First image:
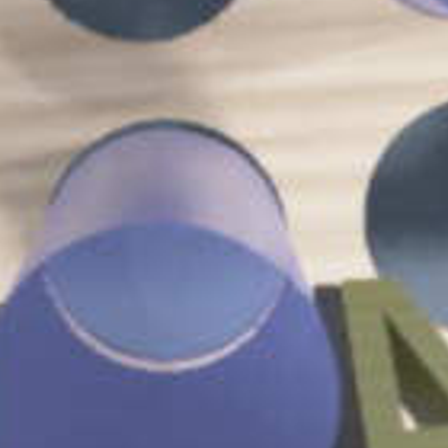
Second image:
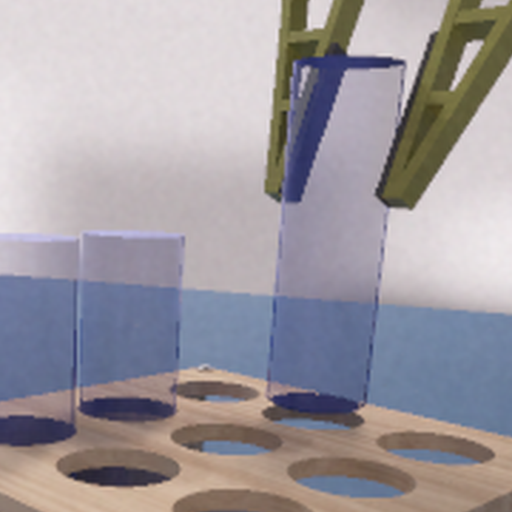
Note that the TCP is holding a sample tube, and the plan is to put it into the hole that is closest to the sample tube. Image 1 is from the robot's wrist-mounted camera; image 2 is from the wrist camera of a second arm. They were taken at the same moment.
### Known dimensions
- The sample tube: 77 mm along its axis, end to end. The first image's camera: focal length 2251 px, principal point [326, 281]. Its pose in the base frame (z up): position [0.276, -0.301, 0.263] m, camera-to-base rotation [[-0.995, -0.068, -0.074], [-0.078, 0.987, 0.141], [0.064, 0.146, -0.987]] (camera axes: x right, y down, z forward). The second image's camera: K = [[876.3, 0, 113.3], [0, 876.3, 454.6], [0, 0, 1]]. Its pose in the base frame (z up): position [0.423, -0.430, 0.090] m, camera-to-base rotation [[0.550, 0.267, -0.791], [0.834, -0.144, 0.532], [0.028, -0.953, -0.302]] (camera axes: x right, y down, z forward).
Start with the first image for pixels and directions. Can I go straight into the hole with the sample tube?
Yes. It's lined up and straight, so slide it straight in.
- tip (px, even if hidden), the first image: [165, 249]
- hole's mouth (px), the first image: [166, 241]
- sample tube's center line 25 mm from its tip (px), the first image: [163, 286]
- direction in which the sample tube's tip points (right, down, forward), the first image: [-0.06, -0.15, 0.99]
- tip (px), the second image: [315, 402]
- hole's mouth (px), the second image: [312, 416]
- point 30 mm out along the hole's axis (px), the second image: [325, 294]
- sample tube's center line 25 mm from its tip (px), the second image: [325, 301]
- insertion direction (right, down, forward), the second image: [-0.03, 0.95, 0.30]
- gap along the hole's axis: 0.3 cm
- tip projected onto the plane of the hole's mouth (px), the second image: [313, 416]
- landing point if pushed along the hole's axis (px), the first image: [165, 245]
